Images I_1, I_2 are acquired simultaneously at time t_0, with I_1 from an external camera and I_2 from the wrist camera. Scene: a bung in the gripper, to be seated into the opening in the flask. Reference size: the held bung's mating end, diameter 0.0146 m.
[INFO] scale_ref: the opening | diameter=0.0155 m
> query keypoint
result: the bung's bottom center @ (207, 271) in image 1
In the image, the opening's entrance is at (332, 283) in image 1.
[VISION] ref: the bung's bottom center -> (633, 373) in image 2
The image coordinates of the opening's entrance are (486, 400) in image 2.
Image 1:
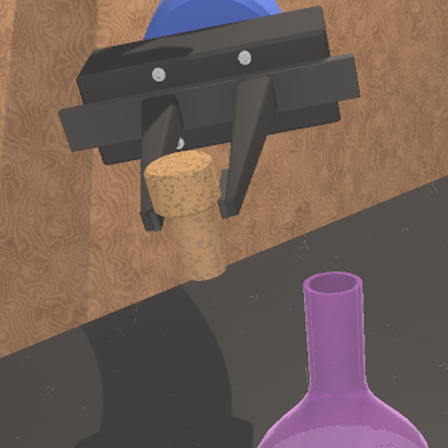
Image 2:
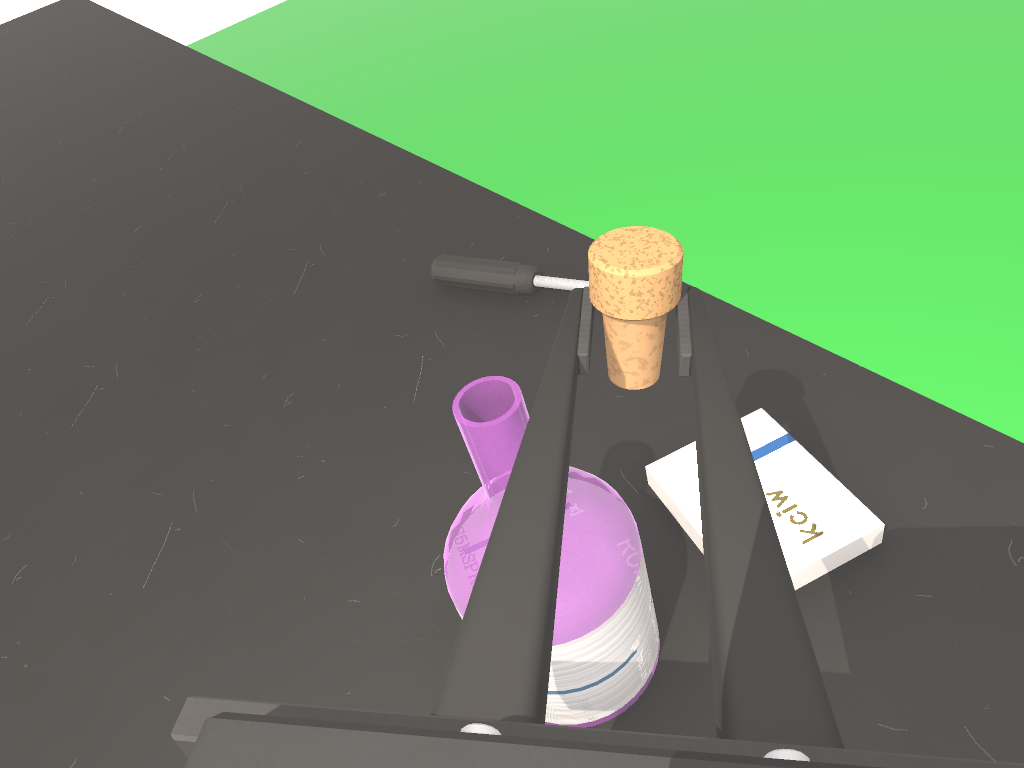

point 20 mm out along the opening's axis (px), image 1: (329, 222)
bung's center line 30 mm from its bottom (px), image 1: (181, 180)
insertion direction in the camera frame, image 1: [0.04, 0.84, 0.54]
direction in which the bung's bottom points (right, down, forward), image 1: [0.17, 0.78, 0.60]
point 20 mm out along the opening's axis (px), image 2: (466, 344)
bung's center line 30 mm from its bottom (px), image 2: (635, 268)
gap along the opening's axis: 6.3 mm
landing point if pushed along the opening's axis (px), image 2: (636, 391)
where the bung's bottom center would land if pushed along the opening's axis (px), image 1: (209, 289)

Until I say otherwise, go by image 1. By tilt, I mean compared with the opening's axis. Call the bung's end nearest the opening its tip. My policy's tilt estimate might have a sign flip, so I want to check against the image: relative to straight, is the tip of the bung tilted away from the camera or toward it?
The tip is tilted away from the camera.

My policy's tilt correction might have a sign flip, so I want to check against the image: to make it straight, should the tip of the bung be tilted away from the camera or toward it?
The tip should be tilted toward the camera.

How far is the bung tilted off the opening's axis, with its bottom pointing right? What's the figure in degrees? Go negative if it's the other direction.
8

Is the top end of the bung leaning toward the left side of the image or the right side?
Left side

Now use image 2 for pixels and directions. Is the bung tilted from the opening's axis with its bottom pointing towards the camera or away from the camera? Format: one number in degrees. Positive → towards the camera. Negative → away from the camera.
2

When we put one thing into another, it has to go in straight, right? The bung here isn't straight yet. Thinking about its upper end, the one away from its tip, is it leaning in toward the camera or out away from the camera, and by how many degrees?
Out away from the camera, 2 degrees.
